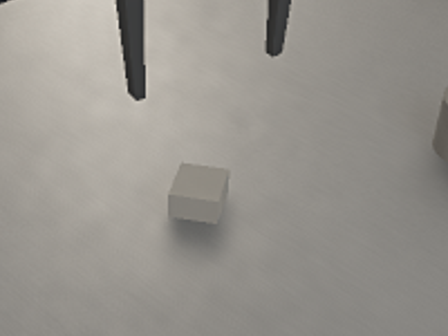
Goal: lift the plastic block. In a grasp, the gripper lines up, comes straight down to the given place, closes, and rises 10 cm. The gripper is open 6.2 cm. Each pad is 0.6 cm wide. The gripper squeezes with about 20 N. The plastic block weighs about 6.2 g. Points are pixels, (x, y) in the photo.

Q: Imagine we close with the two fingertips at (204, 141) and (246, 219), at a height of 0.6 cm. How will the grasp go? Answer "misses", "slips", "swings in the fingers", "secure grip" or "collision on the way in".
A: slips
